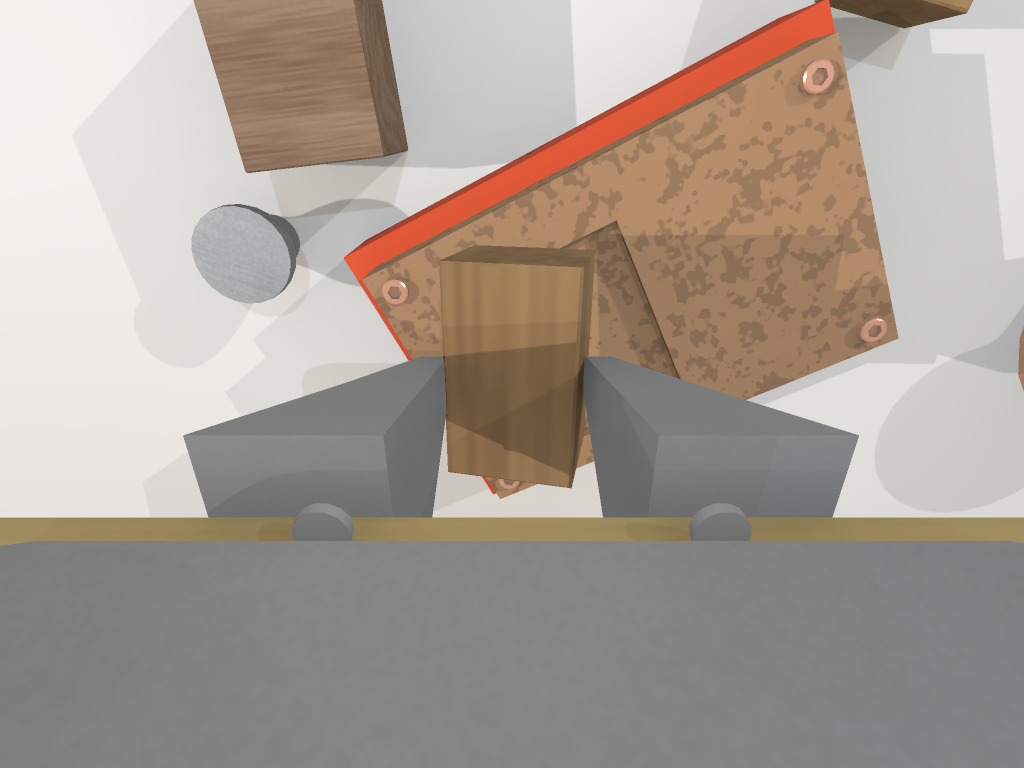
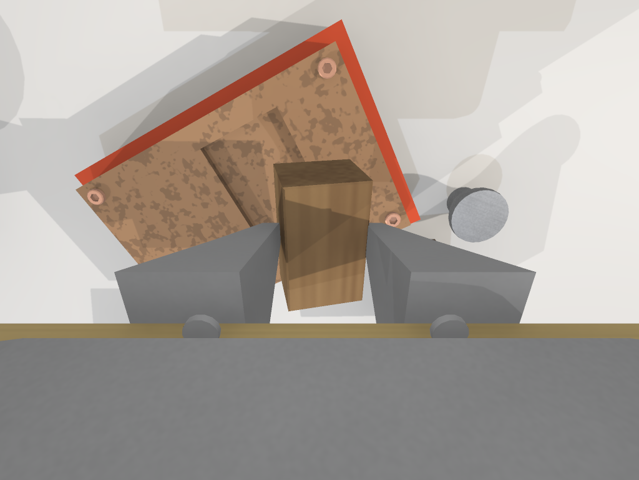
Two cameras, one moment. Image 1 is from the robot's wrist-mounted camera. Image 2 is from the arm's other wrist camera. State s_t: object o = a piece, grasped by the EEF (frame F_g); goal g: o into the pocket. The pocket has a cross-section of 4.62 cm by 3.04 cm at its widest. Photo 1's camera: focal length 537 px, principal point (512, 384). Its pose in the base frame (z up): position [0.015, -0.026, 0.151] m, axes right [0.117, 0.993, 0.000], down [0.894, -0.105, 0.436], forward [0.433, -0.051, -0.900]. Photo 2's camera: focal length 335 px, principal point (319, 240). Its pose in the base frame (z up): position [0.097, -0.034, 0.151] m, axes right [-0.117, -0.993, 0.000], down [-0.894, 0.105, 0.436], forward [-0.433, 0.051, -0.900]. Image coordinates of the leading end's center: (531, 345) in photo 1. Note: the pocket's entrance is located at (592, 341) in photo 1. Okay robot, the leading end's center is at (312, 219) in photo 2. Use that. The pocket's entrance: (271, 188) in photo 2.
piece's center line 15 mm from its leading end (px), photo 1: (515, 370)
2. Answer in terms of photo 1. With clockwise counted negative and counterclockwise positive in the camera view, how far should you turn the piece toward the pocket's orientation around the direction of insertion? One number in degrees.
+26°
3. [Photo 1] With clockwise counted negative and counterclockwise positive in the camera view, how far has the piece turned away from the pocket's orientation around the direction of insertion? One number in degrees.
-26°
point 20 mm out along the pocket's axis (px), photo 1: (606, 377)
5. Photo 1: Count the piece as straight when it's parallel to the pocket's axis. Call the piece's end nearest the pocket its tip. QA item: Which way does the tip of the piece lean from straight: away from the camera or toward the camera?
The tip leans 7° away from the camera.
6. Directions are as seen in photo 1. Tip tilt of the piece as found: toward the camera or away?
As found, the tip is tilted 7° away from the camera.
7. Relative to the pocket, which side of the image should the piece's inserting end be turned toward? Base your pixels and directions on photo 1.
Left
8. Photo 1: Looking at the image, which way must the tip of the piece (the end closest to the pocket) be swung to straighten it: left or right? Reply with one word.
left
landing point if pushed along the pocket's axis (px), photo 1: (529, 318)
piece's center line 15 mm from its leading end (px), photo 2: (323, 242)
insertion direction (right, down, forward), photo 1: [0.00, -0.44, 0.90]
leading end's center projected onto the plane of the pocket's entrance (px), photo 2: (313, 202)
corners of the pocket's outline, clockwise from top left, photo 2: (200, 148), (276, 106), (336, 223), (267, 254)
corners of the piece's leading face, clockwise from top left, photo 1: (477, 247), (592, 252), (581, 435), (480, 424)
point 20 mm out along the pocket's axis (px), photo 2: (263, 207)
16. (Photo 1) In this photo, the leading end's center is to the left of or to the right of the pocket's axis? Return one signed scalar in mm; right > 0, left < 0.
-13.0
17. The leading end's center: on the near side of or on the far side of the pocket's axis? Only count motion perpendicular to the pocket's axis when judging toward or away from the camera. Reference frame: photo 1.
near side
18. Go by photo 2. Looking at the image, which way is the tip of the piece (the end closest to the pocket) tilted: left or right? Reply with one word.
left
